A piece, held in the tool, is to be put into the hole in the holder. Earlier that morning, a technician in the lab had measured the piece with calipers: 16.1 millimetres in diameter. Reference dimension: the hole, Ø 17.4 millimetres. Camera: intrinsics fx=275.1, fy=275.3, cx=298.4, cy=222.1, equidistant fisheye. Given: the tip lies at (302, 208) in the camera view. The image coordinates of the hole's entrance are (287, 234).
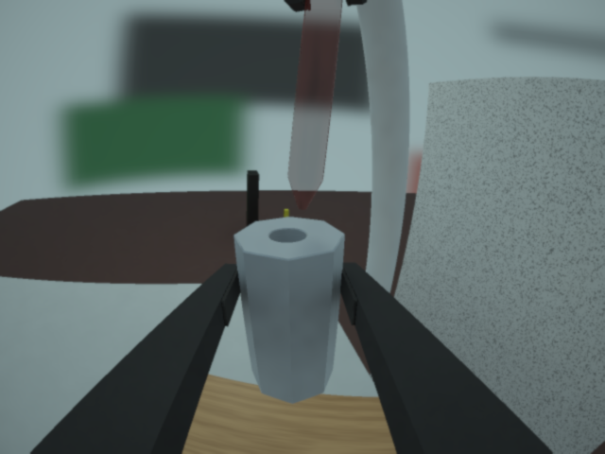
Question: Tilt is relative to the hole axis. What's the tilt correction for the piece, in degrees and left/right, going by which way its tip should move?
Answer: 6° right

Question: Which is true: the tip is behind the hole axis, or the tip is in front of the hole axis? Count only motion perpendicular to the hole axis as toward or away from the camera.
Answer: Behind

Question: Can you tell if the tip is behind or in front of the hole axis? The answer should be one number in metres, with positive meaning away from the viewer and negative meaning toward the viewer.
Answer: +0.0061

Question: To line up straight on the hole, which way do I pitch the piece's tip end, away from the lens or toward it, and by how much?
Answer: Toward the lens, 2°
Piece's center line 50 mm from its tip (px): (313, 99)
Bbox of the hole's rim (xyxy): [268, 228, 306, 242]
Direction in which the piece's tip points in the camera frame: [-0.10, 0.93, 0.36]
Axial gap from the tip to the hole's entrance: 0.0108 m
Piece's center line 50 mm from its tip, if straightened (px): (301, 99)
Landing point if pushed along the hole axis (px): (302, 229)
